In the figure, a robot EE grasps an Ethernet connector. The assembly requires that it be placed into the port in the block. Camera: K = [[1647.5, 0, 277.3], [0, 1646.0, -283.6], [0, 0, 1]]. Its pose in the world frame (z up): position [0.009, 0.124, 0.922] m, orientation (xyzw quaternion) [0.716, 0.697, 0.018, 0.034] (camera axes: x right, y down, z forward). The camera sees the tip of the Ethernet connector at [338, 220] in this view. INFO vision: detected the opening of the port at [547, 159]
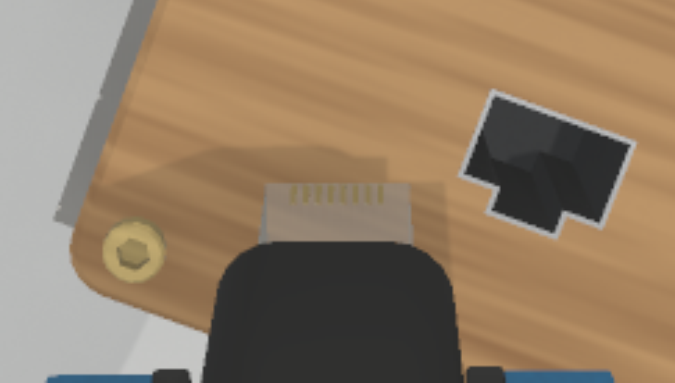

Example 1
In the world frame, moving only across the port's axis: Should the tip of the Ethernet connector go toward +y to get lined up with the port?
Yes
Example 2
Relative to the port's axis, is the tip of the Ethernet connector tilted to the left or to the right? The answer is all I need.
Right
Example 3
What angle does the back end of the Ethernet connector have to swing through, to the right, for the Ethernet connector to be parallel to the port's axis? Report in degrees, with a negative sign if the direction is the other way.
2
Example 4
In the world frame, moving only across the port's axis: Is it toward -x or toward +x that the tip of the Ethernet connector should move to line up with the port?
-x
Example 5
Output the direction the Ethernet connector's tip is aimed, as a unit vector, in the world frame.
[-0.06, 0.03, -1.00]
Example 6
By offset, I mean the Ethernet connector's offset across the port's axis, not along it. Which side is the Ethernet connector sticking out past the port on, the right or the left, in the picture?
left
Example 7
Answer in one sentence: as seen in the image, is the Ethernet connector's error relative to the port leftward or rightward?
Its error is leftward.
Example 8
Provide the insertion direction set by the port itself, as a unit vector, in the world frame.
[0.00, 0.00, -1.00]
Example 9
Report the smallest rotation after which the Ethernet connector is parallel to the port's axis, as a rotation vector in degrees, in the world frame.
[-2, -4, 0]
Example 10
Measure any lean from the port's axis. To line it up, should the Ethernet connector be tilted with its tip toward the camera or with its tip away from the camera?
Tilt it 3° with its tip away from the camera.
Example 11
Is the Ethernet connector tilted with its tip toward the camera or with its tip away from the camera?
It's tilted 3° with its tip toward the camera.
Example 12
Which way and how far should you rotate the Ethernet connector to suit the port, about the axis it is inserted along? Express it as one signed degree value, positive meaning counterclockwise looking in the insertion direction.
-21°
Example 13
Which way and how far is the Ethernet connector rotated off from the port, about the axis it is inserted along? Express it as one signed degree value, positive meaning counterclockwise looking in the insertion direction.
+21°
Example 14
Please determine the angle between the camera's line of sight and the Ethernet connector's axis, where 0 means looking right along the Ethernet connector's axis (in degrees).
25
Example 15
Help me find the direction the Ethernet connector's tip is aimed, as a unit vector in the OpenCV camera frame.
[0.05, -0.14, 0.99]
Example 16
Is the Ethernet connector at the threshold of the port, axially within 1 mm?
No
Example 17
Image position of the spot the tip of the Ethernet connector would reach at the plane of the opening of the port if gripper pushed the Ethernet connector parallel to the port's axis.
[337, 192]
